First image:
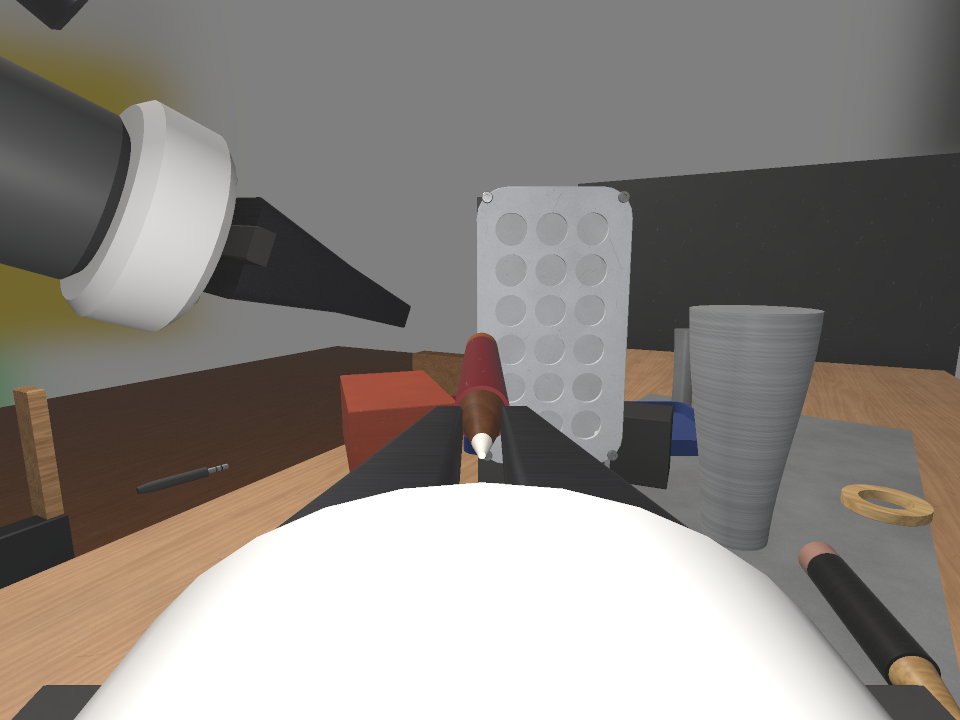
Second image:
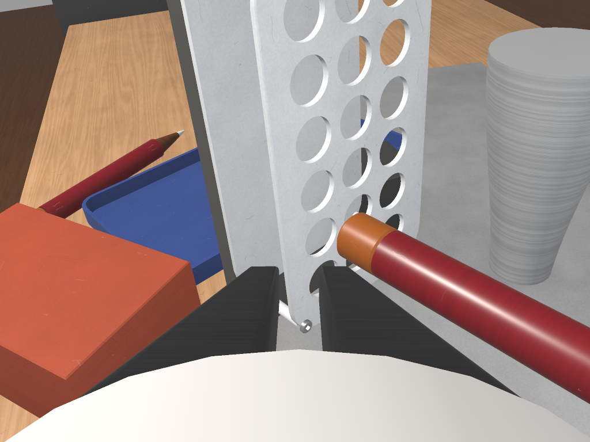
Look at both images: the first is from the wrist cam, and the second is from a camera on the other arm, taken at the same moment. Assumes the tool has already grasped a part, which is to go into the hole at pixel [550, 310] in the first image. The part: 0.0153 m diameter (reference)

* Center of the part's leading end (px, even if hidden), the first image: (481, 348)
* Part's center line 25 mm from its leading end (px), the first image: (481, 356)
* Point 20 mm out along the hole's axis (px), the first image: (555, 313)
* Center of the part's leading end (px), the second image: (351, 234)
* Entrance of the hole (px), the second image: (356, 118)
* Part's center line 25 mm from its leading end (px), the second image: (416, 269)
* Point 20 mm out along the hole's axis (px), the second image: (399, 134)
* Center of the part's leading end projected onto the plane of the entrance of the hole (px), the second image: (284, 196)
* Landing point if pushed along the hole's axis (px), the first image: (481, 339)
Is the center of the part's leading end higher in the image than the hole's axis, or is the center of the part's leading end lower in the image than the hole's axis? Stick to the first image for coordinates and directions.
Lower
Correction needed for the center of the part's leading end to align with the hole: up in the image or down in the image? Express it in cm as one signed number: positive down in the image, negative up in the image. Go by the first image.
-1.6
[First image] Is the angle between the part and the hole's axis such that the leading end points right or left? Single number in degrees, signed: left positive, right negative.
0
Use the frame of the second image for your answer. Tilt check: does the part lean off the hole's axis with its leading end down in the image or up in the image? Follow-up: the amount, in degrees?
0 deg
